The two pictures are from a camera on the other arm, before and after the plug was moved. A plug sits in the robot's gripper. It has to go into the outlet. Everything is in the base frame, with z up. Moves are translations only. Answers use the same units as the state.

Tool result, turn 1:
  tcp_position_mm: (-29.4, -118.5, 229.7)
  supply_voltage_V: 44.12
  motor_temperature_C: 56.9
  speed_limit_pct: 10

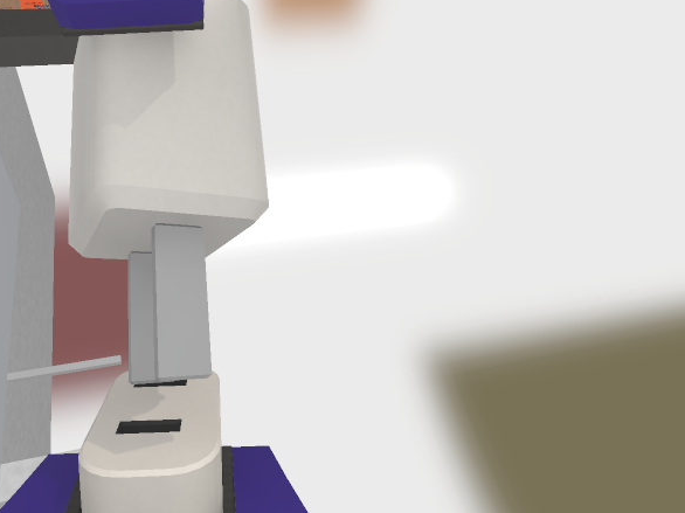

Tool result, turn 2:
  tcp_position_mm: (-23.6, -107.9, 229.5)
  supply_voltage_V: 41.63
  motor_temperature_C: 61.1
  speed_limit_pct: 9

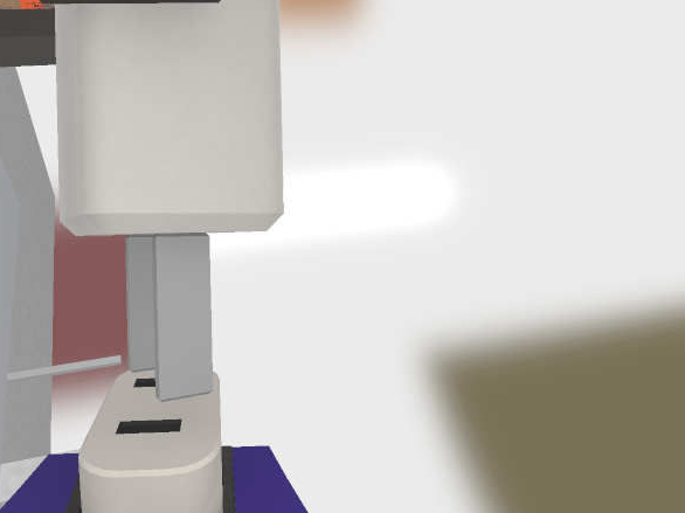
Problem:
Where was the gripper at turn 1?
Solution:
(-29.4, -118.5, 229.7)
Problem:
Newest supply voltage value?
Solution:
41.63 V
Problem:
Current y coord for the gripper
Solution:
-107.9 mm
